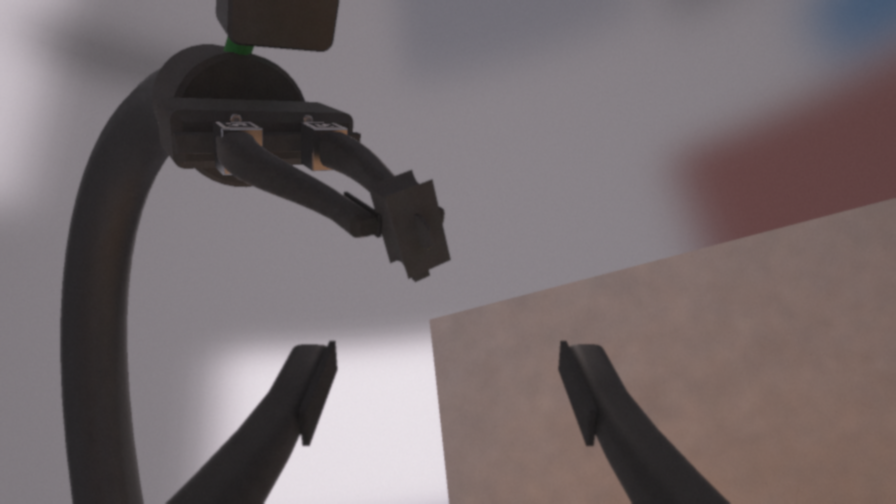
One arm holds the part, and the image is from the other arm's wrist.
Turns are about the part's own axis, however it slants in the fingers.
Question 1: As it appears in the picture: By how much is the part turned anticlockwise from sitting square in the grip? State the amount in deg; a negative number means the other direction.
18.0
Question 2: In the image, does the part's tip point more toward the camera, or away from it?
toward
